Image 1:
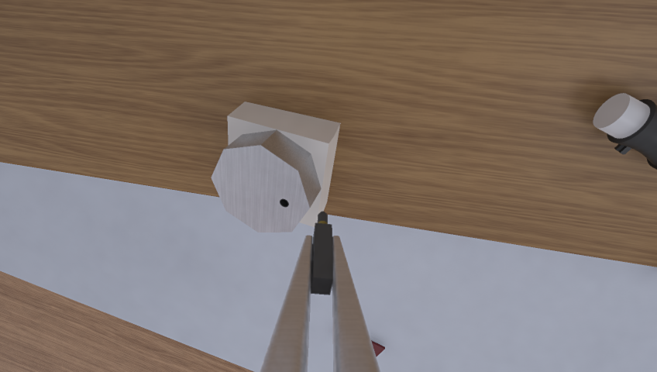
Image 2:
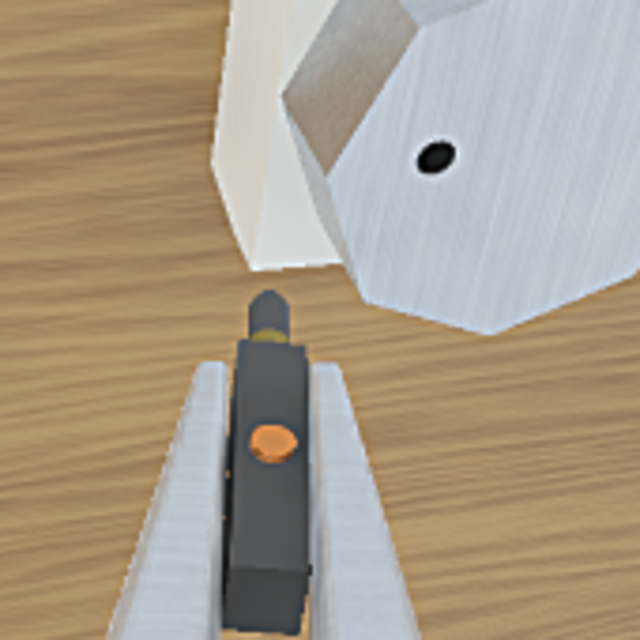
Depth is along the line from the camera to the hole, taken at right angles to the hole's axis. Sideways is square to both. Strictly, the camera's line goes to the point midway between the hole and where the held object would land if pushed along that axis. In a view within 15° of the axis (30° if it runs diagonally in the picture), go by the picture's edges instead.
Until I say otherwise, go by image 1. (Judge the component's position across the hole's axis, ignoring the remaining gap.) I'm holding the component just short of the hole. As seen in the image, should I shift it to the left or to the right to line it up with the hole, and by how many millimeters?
To the left, 19.4 mm

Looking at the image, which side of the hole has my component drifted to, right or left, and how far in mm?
Right, 19.4 mm

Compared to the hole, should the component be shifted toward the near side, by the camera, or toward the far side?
Toward the far side, 18.2 mm.

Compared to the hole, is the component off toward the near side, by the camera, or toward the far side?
Toward the near side, 18.2 mm.

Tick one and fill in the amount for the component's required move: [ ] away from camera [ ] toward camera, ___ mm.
Away from camera, 18.2 mm

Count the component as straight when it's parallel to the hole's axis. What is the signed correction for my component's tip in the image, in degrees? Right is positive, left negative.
16°

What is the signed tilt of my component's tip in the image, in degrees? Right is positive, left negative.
-16°

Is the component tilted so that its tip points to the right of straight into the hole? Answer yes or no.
no
